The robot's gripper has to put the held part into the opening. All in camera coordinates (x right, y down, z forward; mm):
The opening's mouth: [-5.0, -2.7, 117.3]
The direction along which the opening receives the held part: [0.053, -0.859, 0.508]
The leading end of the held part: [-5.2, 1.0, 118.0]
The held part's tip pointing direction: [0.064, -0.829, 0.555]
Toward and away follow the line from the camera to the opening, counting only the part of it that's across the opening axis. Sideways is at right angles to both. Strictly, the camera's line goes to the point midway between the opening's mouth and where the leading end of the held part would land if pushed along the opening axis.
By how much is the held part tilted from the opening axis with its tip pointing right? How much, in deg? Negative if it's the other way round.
1
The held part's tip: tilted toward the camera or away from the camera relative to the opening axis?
away
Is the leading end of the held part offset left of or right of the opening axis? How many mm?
0 mm
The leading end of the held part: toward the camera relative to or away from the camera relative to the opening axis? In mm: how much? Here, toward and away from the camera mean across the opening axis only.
away, 2 mm
